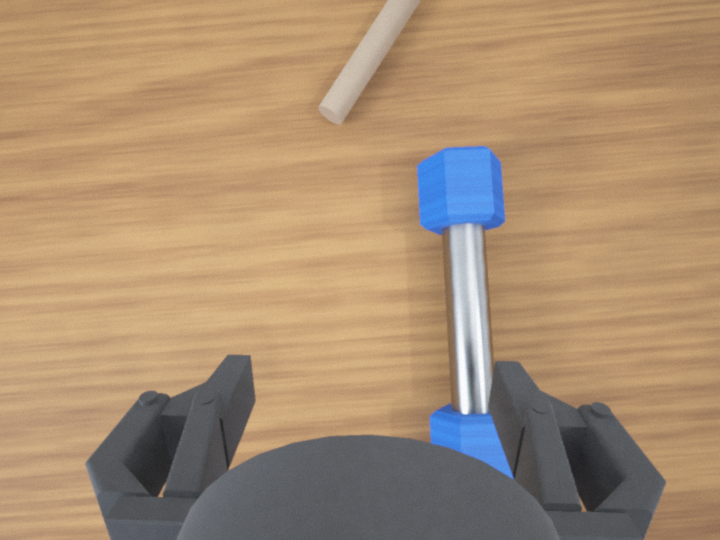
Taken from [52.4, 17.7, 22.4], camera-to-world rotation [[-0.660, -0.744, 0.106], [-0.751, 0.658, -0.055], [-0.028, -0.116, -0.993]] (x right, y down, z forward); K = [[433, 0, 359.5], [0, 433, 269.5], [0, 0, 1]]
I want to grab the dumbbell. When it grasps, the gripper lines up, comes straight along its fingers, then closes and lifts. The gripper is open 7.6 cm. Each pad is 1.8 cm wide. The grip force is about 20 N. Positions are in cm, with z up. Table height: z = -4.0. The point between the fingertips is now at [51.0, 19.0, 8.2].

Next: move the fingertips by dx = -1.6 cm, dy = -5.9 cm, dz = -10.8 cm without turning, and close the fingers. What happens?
It's held firmly, and lifts cleanly.

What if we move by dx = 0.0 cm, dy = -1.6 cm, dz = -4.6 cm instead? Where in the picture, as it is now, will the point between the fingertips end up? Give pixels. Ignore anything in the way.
[399, 342]

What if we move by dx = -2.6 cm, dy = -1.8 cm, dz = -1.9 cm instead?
[455, 397]
